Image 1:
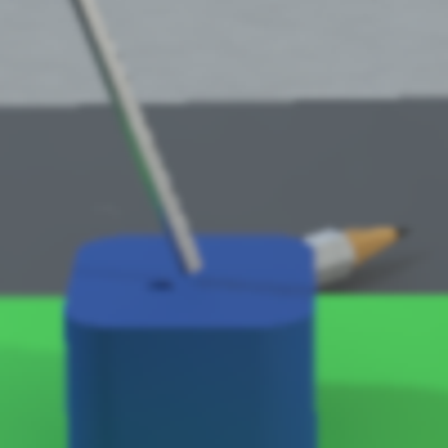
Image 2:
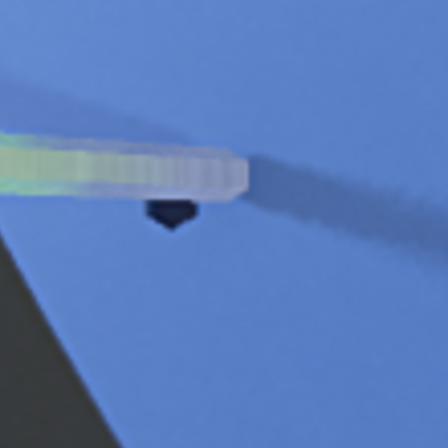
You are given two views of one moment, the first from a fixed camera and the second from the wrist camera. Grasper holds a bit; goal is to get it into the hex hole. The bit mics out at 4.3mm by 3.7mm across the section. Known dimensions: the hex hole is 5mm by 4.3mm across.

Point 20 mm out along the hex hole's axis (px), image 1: x=158, y=169
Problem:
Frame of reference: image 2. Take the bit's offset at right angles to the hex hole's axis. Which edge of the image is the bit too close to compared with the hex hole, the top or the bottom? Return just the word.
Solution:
top
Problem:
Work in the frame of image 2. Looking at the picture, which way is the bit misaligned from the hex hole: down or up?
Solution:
Up
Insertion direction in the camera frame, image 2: [0.30, 0.17, 0.94]
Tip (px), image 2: x=229, y=175
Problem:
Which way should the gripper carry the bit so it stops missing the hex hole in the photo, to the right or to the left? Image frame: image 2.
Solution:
It should carry it to the left.
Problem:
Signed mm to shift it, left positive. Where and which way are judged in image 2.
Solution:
5 mm
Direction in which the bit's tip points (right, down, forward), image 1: [0.37, 0.91, 0.20]
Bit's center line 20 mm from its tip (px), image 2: x=97, y=168
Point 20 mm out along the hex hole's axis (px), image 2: x=122, y=200
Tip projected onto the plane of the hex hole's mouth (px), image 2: x=232, y=175
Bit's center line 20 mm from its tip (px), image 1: x=148, y=162
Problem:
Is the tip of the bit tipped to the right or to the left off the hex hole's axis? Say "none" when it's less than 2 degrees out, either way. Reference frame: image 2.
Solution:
Right
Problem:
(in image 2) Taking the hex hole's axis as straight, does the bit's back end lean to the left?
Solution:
Yes
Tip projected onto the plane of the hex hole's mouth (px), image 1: x=192, y=281
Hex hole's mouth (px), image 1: x=161, y=285
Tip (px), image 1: x=192, y=270
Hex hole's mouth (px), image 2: x=170, y=199
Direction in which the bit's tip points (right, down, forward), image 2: [0.61, 0.16, 0.78]
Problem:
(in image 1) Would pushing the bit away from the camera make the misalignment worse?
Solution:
Yes
